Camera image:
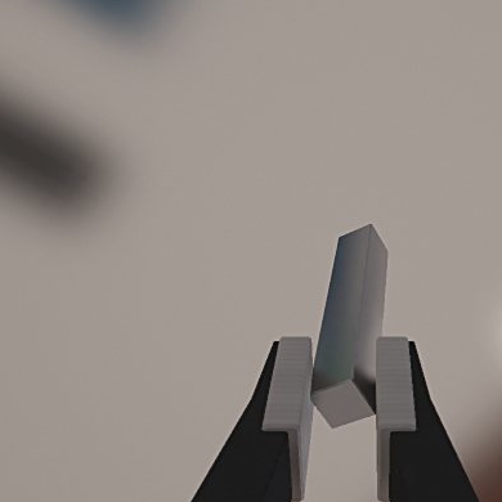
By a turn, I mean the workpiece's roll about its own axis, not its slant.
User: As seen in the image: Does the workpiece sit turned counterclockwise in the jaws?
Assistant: Yes

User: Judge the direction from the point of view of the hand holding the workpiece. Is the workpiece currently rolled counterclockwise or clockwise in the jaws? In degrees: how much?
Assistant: 28 deg counterclockwise
